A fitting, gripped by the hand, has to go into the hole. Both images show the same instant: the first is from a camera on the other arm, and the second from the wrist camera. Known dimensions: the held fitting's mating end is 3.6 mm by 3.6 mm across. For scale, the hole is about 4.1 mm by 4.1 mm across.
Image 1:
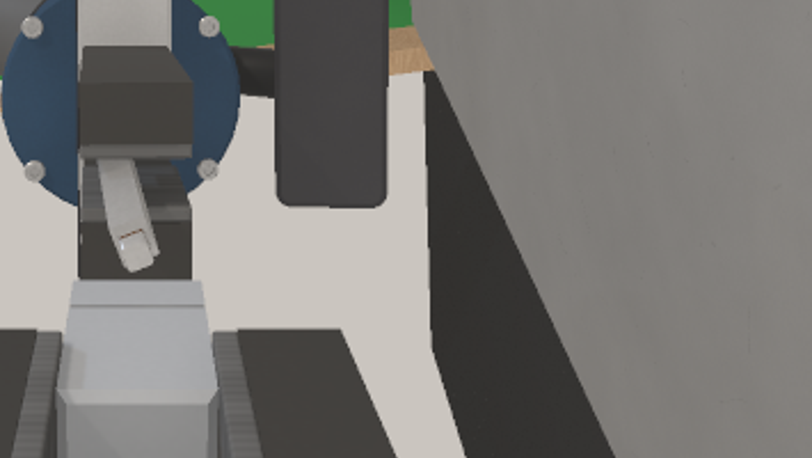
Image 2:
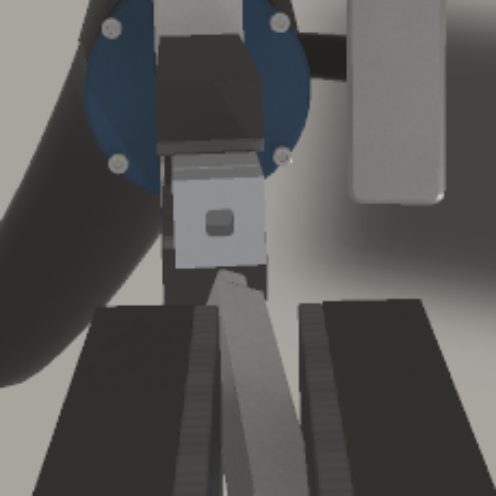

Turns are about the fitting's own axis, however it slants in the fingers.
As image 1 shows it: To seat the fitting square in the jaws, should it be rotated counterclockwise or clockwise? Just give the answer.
clockwise
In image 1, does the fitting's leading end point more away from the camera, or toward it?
toward
